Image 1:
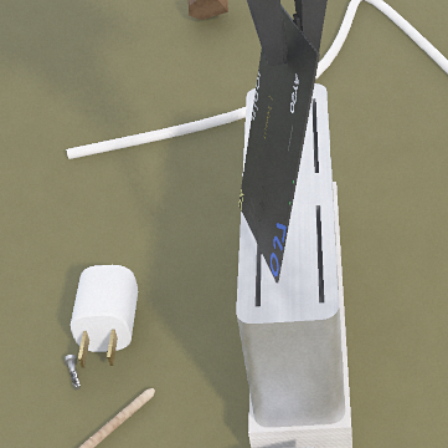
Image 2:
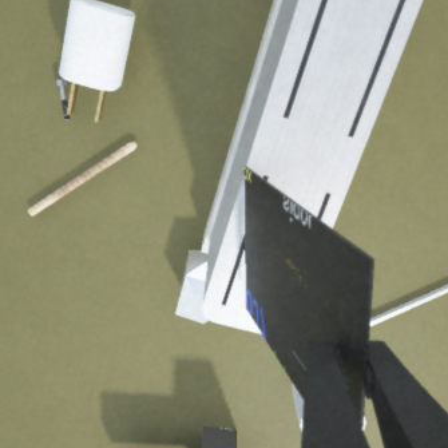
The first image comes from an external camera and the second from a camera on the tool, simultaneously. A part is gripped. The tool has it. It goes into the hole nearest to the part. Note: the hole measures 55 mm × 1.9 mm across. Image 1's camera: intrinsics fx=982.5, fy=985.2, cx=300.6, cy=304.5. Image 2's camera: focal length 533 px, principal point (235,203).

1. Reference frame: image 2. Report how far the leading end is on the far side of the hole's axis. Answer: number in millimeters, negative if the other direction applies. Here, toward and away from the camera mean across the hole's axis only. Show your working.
Image 2: leading end at (245,240), hole at (243,243)
Image 1: leading end at (257,242), hole at (259,255)
Let g be the gap along the axis, d the offset away from image 2's camera, and s the offset to the right in image 2
s ≈ 0.8 mm
In image 2 it looks -1.4 mm out along the axis: 0.44 g + 0.9 d = -1.4
In image 1 it looks 5.0 mm out along the axis: 0.75 g - 0.65 d + 0.14 s = 5.0
Solving: g = 3.6 mm, d = -3.3 mm
=> -3.3
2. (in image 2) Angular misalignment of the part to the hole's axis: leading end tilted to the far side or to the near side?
far side
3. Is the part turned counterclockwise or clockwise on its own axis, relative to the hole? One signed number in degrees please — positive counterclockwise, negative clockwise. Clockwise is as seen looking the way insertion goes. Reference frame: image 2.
+16
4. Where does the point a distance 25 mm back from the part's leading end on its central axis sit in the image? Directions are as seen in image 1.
(266,184)
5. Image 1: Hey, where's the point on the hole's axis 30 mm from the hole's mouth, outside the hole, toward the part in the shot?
(250,192)
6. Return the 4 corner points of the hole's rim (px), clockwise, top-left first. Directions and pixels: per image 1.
(257,210), (262,209), (260,305), (255,306)
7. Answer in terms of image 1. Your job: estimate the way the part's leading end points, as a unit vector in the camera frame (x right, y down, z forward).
[-0.16, 0.81, 0.57]
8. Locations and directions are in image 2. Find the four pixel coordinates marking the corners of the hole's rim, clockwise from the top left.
(263,176), (268,177), (226,305), (221,303)
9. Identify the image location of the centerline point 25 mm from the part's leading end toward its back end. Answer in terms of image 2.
(268,266)
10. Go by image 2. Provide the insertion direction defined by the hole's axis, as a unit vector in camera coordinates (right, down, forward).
[0.00, -0.37, 0.93]
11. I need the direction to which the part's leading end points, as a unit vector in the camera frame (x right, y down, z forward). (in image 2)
[-0.27, -0.27, 0.92]
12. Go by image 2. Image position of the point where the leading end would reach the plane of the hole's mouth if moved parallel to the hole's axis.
(245,235)
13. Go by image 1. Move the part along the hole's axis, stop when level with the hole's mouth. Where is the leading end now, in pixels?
(258,249)
